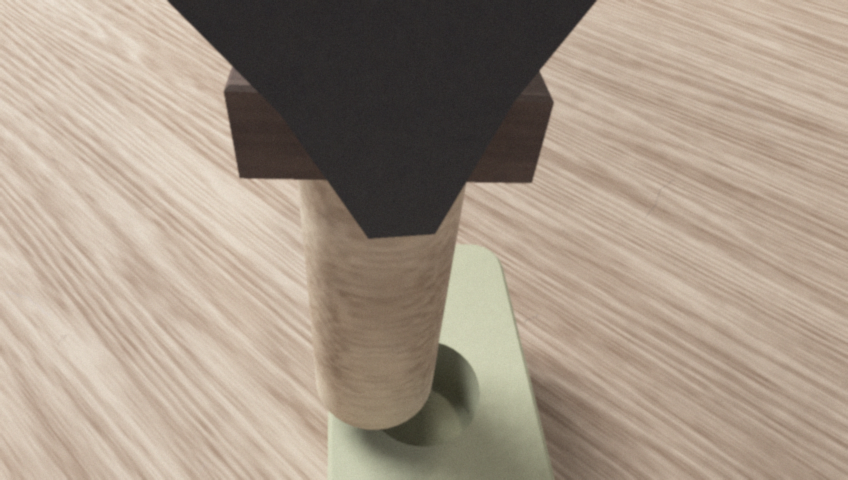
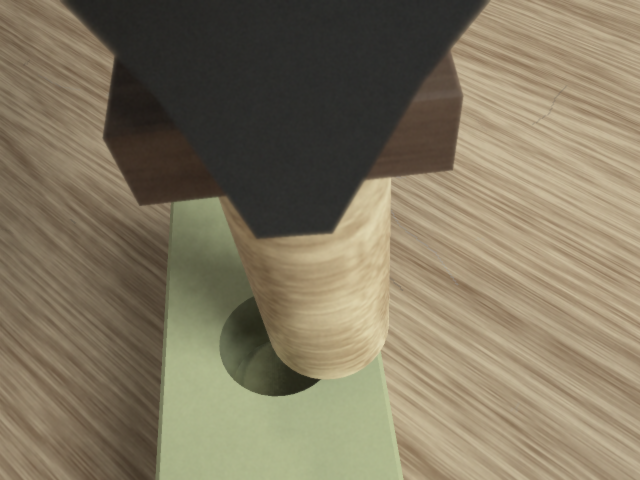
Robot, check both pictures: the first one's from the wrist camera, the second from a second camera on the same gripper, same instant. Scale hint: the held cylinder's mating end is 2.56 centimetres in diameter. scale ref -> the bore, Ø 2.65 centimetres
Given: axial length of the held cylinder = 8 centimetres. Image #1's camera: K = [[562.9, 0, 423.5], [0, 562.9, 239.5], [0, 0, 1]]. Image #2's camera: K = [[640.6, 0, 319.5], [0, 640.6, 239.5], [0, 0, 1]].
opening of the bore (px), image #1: (422, 390)
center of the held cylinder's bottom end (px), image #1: (374, 375)
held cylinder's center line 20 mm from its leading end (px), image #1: (377, 319)
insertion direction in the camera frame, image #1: [-0.02, 0.66, 0.76]
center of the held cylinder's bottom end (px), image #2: (328, 321)
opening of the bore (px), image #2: (279, 340)
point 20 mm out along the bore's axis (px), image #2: (272, 290)
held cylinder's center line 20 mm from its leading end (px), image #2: (320, 274)
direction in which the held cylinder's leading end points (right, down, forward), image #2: [0.08, 0.54, 0.84]
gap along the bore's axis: 7.4 mm
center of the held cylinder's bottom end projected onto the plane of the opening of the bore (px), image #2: (328, 338)
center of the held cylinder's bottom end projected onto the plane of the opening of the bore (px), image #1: (376, 390)

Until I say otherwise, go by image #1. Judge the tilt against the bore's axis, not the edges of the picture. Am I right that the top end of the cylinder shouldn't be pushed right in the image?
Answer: Yes

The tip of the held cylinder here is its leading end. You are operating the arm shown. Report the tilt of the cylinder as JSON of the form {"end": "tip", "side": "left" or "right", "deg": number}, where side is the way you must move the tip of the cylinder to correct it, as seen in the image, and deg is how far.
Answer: {"end": "tip", "side": "right", "deg": 4}

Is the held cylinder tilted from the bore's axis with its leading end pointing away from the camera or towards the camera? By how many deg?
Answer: towards, 5°
